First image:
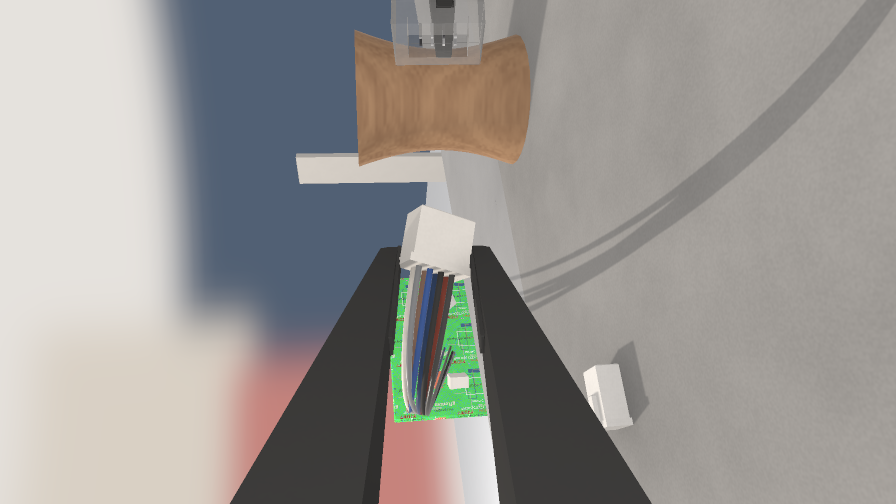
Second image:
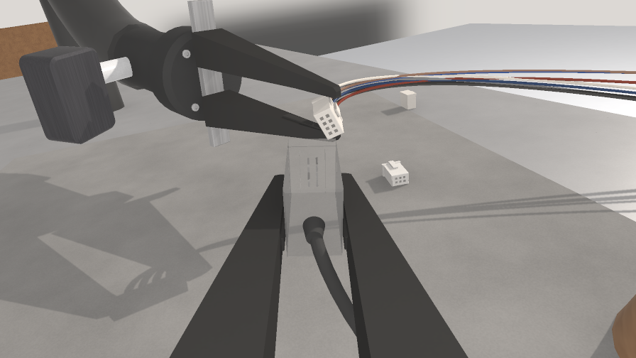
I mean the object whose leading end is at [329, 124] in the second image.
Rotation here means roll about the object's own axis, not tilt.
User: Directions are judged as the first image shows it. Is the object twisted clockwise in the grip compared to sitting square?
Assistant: Yes

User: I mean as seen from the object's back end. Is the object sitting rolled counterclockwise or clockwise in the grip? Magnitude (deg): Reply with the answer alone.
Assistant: Clockwise, 27°

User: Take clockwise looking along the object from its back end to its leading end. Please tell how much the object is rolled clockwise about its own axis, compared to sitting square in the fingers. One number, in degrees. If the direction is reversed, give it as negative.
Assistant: 27
